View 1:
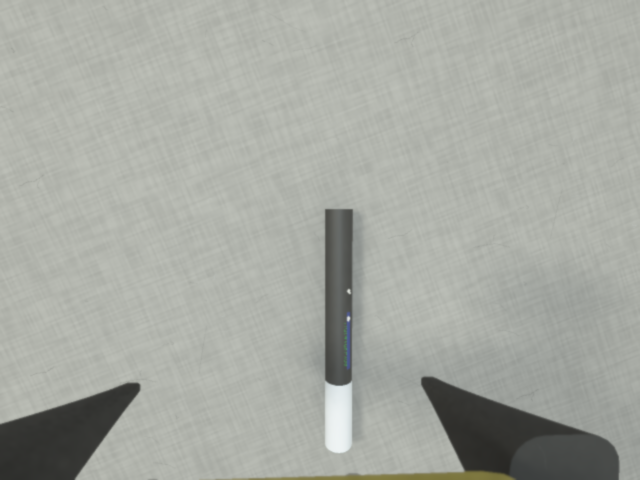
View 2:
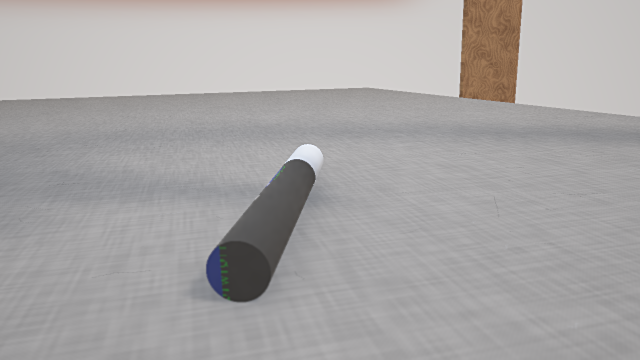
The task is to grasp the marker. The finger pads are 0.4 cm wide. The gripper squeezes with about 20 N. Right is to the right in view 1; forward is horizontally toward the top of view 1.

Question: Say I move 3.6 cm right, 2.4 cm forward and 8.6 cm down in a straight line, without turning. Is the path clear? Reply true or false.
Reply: false
